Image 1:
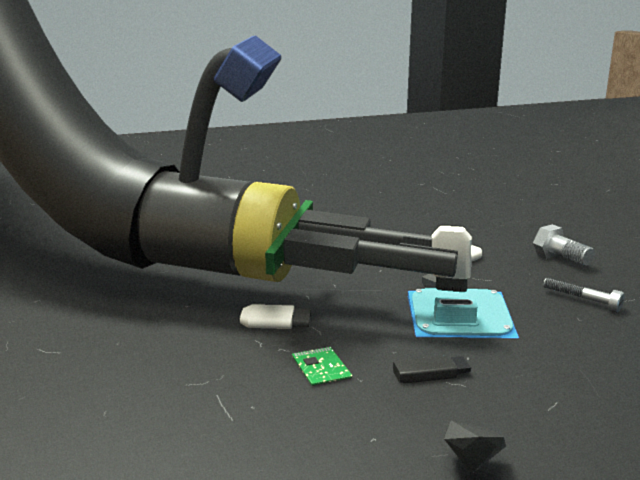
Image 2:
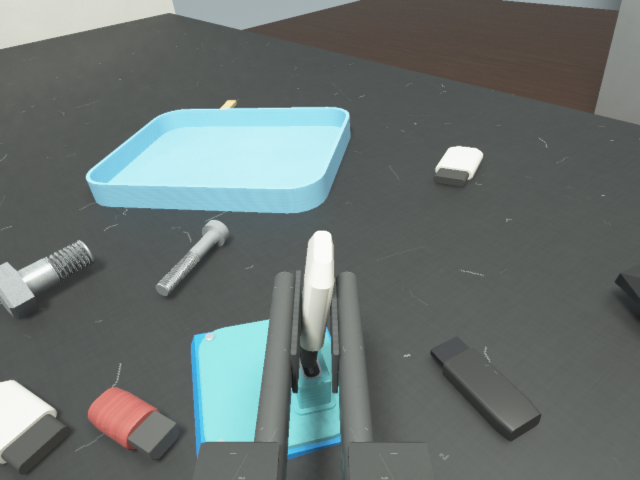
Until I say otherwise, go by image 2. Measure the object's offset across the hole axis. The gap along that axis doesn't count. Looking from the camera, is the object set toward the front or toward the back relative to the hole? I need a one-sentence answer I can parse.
It is set toward the front.
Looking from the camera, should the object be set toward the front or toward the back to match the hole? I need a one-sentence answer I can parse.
It should be set toward the back.
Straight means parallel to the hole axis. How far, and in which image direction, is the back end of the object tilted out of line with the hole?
6° to the right
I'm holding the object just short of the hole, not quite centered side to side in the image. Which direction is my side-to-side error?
Rightward.
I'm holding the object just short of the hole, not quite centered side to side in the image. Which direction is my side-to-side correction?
Leftward.
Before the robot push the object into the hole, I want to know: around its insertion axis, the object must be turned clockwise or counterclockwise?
Counterclockwise
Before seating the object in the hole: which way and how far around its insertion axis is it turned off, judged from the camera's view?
clockwise 15°
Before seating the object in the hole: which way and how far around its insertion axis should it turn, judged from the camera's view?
counterclockwise 15°
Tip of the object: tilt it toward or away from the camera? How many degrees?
Toward, 4°
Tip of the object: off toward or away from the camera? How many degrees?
Away, 4°
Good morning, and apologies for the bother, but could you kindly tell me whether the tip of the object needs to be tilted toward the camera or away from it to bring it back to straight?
Toward
